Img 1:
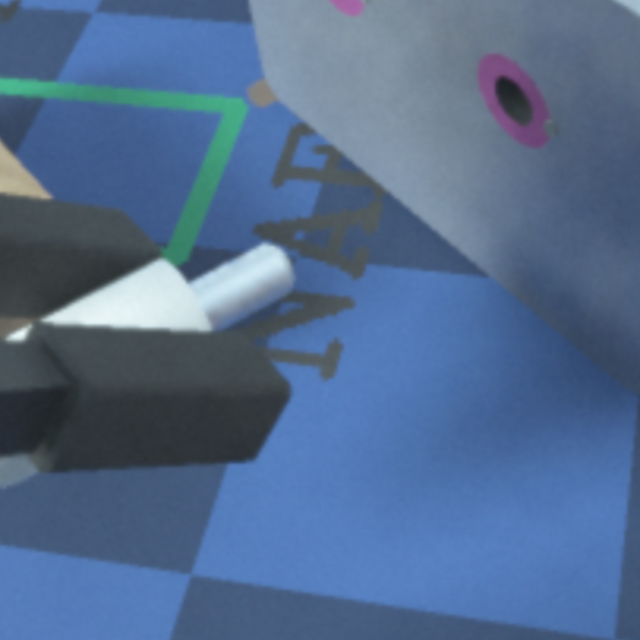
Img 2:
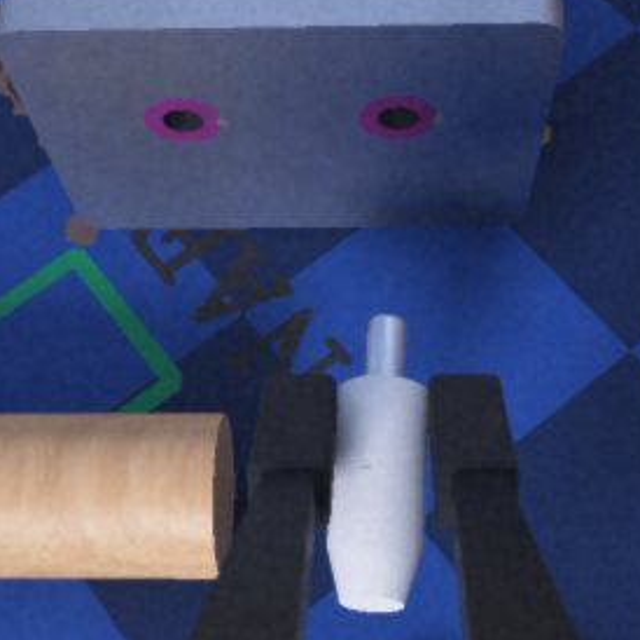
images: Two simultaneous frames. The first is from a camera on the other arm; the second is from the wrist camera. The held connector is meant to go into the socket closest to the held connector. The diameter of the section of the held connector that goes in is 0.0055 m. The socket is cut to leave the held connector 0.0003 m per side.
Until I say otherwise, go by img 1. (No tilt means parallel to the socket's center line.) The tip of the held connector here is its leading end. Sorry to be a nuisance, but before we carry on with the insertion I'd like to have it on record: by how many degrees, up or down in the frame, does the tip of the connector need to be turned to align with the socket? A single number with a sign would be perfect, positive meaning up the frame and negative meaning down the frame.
+4.9°
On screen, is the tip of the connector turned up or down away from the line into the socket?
down
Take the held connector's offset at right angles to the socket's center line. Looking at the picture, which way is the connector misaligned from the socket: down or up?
Down
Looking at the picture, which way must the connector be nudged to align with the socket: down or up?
Up
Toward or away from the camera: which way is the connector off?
Away from the camera
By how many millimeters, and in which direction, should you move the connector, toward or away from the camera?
4.2 mm toward the camera
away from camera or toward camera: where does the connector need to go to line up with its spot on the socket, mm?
toward camera, 4.2 mm
